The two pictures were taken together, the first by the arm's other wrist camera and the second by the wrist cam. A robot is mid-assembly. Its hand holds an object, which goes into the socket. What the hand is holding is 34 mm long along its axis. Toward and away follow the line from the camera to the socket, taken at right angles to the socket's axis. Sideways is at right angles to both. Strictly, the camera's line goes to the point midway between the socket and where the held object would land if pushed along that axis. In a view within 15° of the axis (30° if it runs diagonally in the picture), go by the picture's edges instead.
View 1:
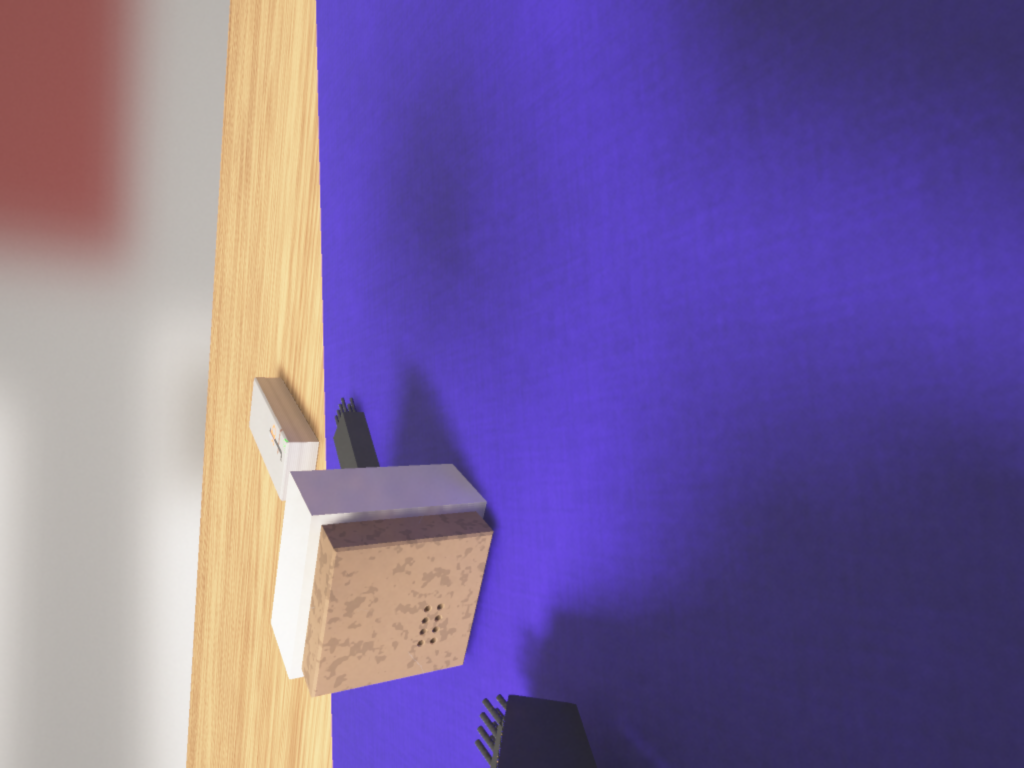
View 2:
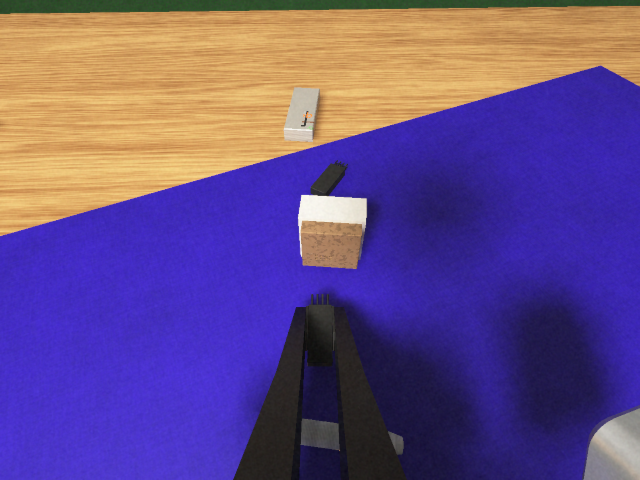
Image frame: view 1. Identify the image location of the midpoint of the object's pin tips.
(488, 719)
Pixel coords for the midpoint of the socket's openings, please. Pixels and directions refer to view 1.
(430, 625)
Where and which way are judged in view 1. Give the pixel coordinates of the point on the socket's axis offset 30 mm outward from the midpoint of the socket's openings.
(509, 754)
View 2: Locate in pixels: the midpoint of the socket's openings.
(323, 257)
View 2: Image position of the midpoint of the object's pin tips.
(319, 295)
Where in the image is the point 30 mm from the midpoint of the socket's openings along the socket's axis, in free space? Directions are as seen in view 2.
(318, 308)
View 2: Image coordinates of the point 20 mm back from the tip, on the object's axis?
(319, 334)
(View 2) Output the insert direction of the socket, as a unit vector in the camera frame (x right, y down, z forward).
[0.08, -0.79, 0.61]
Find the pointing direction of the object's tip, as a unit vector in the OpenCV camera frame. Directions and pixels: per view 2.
[0.00, -0.81, 0.58]
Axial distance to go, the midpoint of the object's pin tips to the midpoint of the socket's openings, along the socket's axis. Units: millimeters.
23.0 mm
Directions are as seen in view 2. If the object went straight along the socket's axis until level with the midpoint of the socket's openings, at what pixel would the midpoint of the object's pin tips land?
(323, 257)
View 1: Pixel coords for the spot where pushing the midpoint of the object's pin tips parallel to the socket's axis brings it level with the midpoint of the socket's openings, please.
(430, 625)
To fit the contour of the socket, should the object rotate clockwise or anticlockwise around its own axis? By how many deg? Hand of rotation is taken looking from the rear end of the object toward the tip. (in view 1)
0°
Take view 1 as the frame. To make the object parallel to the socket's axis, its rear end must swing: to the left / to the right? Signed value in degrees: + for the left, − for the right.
4
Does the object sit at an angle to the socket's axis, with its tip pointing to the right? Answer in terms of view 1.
no
